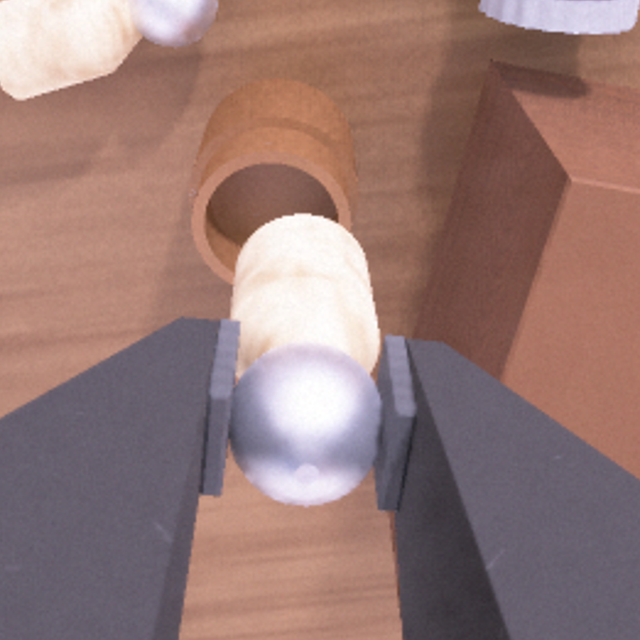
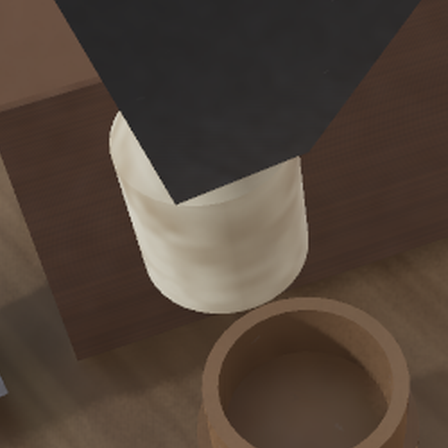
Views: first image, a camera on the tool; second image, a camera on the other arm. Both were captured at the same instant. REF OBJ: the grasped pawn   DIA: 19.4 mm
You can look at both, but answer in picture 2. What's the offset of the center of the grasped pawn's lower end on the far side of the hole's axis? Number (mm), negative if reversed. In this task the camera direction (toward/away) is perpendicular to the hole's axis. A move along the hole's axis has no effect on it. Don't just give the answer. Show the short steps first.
Picture 2: leading end at (226, 247), hole at (305, 382)
Picture 1: leading end at (301, 273), hole at (271, 225)
Let g be the gap along the axis, d the offset away from picture 2's camera, and s the offset to the right in picture 2
s ≈ -8.3 mm
In picture 2 it looks 16.3 mm out along the axis: 0.51 g + 0.86 d + 0.04 s = 16.3
In picture 1 it looks 5.0 mm across the axis (right is positive): 0.93 d - 0.37 s = 5.0
Solving: g = 29.1 mm, d = 2.1 mm
Answer: 2.1
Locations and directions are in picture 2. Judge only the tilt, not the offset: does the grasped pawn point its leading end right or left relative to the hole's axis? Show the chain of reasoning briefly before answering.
Leading end at (226, 247)
10 mm back along its center line: (215, 192)
If it were straight, that would be at (218, 192)
The difference has a component of 3.7 px left
At about 9.08 px/mm, that's 3.7 / 9.08 = 0.4 mm
Its rear end leans asin(0.4 / 10) = 2° that way, so its leading end points right
Answer: right
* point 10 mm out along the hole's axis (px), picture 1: (269, 251)
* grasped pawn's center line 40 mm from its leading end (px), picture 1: (306, 450)
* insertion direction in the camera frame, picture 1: [0.00, -0.37, 0.93]
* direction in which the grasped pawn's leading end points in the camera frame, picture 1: [-0.03, -0.34, 0.94]
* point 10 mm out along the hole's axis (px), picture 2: (303, 343)
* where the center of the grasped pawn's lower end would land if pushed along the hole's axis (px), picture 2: (244, 375)
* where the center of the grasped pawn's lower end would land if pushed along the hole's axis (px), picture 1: (302, 192)
